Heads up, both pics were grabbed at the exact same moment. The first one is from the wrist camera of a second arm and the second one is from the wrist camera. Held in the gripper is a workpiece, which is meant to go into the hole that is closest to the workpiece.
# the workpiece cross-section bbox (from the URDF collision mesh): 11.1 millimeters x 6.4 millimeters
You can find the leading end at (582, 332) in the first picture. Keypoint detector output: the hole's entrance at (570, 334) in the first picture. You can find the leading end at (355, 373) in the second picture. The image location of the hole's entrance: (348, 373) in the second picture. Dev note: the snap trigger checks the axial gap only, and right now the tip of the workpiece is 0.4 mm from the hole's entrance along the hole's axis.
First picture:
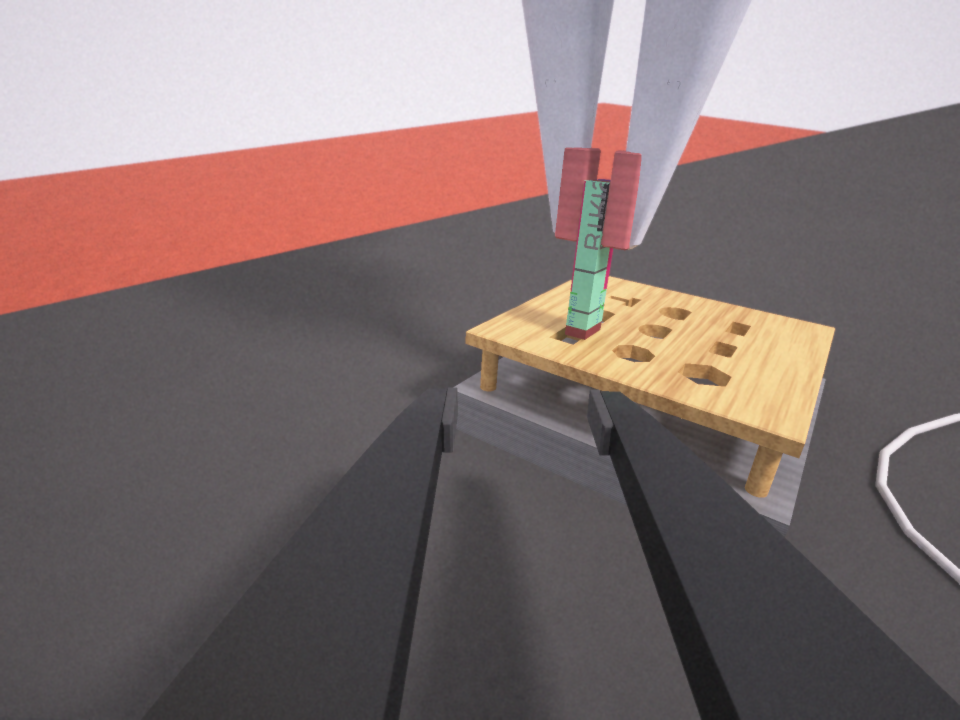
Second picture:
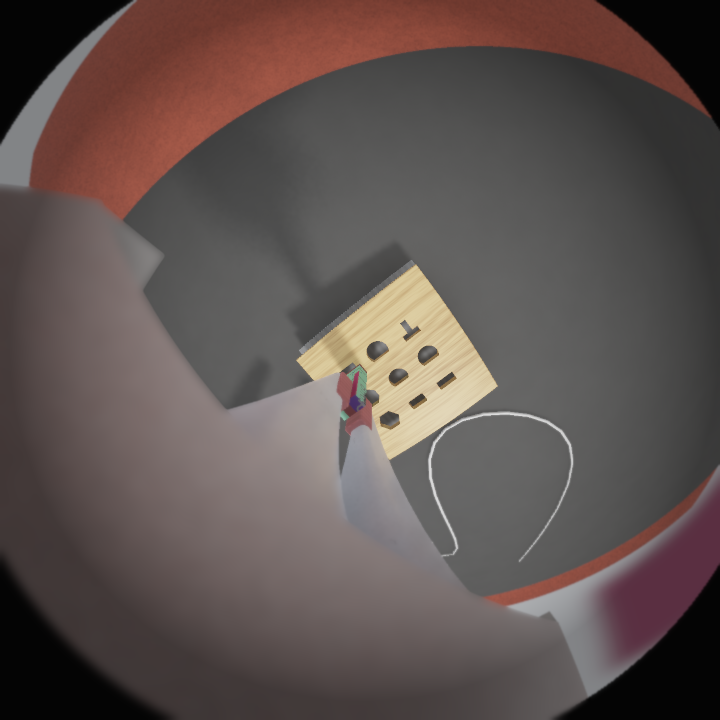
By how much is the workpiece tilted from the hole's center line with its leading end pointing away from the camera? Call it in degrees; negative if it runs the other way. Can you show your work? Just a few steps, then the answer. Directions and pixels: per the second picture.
If it were straight, the workpiece would be seen about 21° from end-on
It's seen about 19° from end-on
Its rear end leans 21 - 19 = 2° nearer to the camera, so its leading end points further from the camera
Answer: 2
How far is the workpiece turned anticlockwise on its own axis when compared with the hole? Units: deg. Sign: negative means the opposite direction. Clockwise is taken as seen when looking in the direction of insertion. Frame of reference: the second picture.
0
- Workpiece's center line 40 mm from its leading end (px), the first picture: (603, 191)
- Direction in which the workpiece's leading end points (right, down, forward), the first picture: [-0.06, 0.91, 0.41]
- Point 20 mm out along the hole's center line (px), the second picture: (344, 388)
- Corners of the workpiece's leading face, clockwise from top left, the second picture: (344, 375), (359, 363), (367, 372), (351, 383)
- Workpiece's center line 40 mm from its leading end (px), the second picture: (350, 405)
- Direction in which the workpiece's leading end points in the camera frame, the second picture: [0.02, -0.22, 0.97]
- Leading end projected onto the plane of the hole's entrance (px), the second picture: (355, 373)
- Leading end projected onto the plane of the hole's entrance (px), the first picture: (582, 333)
